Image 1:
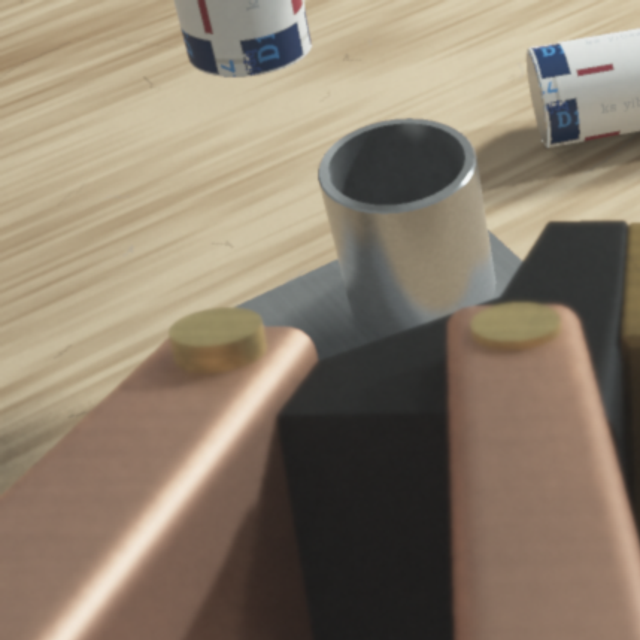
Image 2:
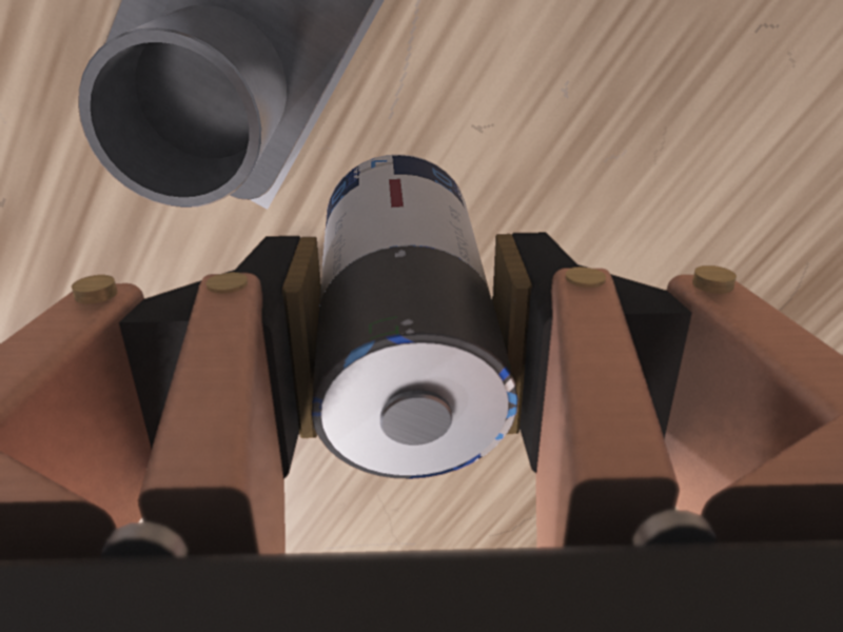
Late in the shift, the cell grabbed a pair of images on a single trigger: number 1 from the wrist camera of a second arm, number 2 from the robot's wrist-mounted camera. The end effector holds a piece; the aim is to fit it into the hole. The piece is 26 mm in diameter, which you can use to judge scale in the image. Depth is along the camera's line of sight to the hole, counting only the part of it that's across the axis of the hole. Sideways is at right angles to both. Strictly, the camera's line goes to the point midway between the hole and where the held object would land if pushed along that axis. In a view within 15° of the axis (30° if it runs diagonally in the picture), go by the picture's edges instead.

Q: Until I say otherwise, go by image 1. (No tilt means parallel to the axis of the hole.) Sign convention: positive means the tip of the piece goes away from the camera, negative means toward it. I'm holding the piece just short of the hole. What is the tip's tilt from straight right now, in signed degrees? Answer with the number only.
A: -6
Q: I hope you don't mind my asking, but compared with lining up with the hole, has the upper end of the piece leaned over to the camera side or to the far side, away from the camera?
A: Far side
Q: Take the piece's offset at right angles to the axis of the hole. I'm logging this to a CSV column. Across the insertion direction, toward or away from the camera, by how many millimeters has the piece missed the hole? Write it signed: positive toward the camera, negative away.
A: -36.7
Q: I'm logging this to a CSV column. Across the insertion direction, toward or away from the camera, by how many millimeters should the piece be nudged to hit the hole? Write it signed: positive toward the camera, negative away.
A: 36.7
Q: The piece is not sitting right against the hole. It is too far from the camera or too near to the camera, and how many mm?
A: Too far from the camera, by 36.7 mm.
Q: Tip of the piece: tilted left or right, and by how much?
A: Left by 2°
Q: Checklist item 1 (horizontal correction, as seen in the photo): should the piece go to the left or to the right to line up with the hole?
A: Right
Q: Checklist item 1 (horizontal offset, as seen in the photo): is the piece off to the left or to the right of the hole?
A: Left
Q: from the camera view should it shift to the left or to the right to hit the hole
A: to the right
